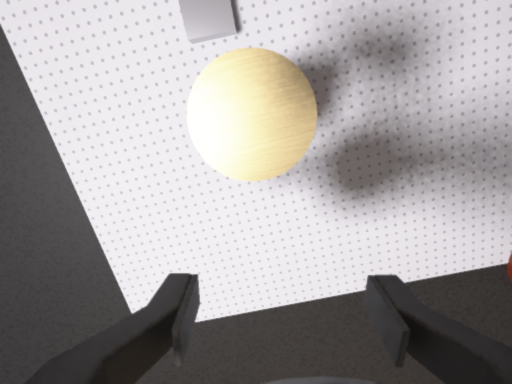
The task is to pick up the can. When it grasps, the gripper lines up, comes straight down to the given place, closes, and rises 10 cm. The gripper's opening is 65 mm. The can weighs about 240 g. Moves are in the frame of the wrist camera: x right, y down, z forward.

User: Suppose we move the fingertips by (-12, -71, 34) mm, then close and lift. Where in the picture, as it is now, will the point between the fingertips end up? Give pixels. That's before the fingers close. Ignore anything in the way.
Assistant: (251, 128)

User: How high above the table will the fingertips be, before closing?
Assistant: 105 mm

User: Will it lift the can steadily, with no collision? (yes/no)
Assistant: yes
